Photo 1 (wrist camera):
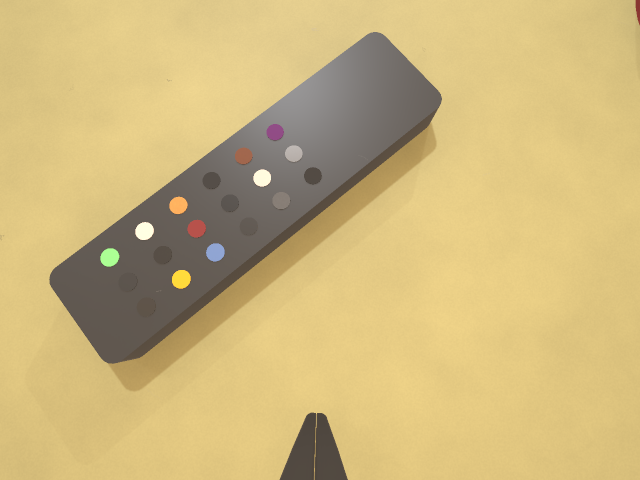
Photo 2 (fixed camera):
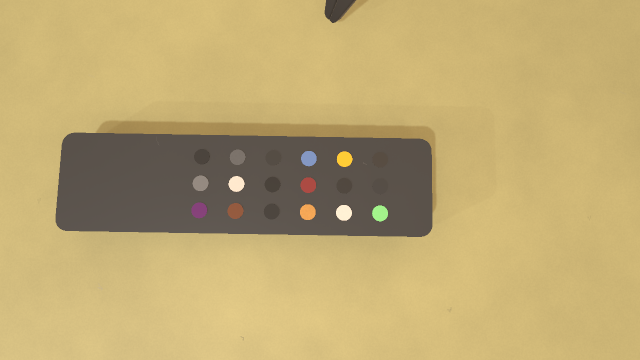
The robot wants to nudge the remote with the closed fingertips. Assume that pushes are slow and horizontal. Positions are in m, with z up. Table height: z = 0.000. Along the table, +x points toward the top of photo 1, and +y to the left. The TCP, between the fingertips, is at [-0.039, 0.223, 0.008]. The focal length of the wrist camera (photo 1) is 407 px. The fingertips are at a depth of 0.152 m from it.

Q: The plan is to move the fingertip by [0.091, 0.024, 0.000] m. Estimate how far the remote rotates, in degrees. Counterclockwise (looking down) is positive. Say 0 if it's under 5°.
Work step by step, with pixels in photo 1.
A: The push goes from [316, 417] to [260, 186].
In photo 1, it goes mostly up.
The center of mass is at [257, 191].
The push's line passes through the center of mass.
Pushing up, through the center of mass, slides it with almost no turn.
Answer: 0
